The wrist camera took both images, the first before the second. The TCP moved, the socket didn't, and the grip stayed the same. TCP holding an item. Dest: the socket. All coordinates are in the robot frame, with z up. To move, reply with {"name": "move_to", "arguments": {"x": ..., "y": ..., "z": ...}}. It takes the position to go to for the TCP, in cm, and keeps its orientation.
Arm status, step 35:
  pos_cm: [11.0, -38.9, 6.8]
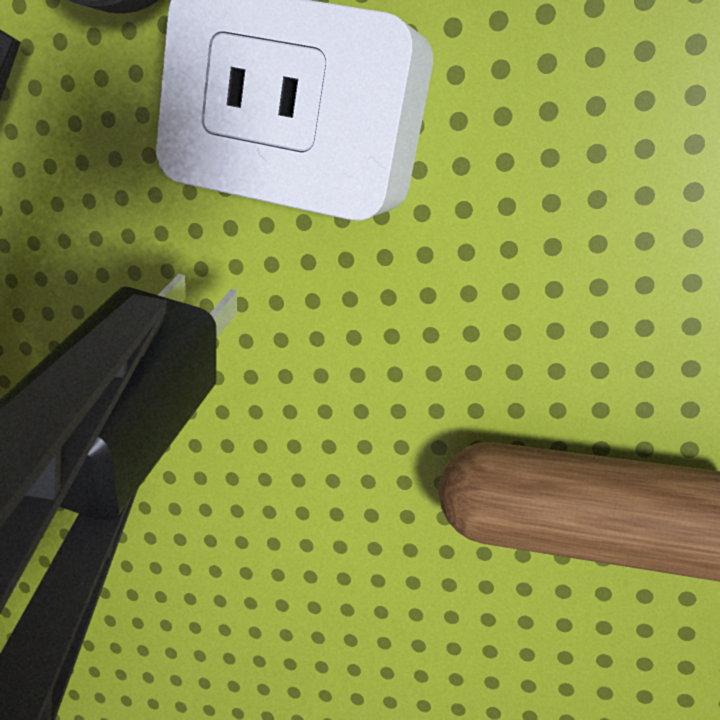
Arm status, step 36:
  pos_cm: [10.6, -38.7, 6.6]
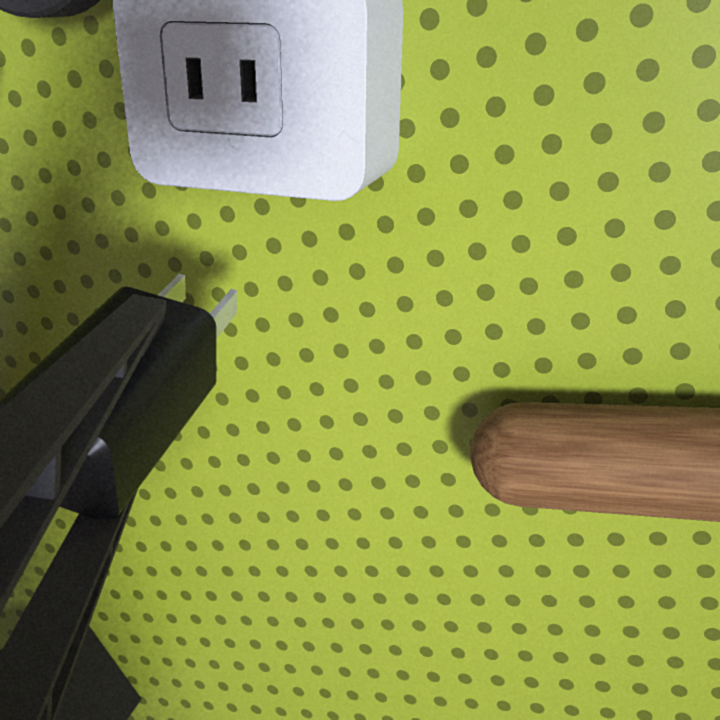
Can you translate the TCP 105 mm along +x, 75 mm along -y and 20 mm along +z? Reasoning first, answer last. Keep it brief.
Now at [10.6, -38.7, 6.6]
Move by [10.5, -7.5, 2.0]
x: 10.6 + 10.5 = 21.1
y: -38.7 - 7.5 = -46.2
z: 6.6 + 2.0 = 8.6
So: {"name": "move_to", "arguments": {"x": 21.1, "y": -46.2, "z": 8.6}}
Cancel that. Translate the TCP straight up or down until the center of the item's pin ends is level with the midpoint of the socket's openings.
{"name": "move_to", "arguments": {"x": 10.6, "y": -38.7, "z": 5.5}}
